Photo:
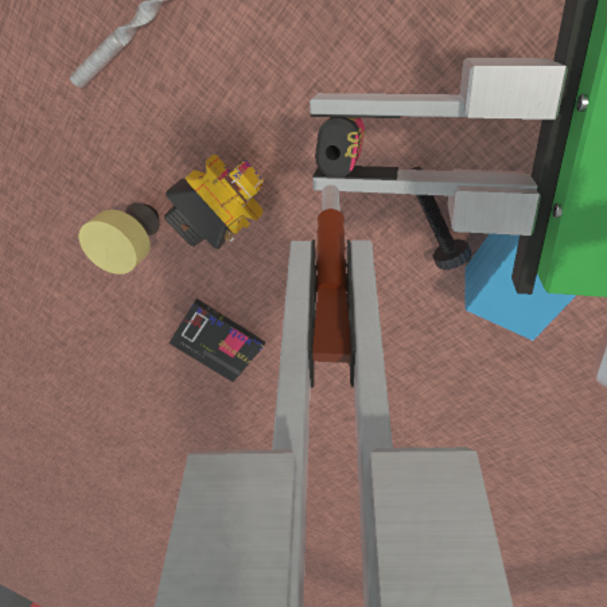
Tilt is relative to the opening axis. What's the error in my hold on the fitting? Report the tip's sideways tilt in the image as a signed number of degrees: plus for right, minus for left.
-12°

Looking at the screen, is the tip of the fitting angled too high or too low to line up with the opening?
Too high

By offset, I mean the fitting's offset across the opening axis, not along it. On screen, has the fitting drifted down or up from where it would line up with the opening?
Down

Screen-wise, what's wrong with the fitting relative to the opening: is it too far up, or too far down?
It's too far down on the screen.

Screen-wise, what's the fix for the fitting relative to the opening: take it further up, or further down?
Take it further up on the screen.

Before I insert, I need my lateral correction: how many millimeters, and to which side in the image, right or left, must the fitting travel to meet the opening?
5.3 mm, left

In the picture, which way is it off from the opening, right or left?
right

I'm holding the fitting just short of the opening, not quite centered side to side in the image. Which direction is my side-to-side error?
Rightward.
